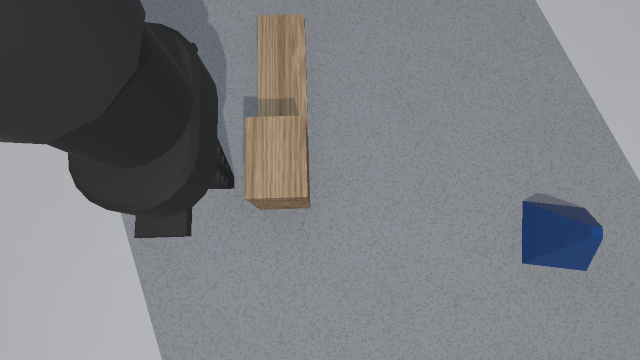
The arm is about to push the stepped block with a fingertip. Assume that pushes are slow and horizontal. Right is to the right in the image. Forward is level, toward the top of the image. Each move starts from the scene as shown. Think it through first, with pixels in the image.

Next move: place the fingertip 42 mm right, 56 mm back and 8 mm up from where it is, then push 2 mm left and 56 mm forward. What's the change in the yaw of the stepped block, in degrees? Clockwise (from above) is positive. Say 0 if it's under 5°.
Center of mass: (281, 140)
Path: (284, 260) to (283, 180)
The line of the push goes through the center of mass.
That leaves almost no lever to turn it.
Answer: 0

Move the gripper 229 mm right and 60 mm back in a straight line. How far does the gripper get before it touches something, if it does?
Path of the gripper's tip: (230, 183) to (550, 267)
Height above the table: 4 mm to 4 mm
After 16 mm, a finger hits the stepped block at (241, 158).
Answer: About 16 mm
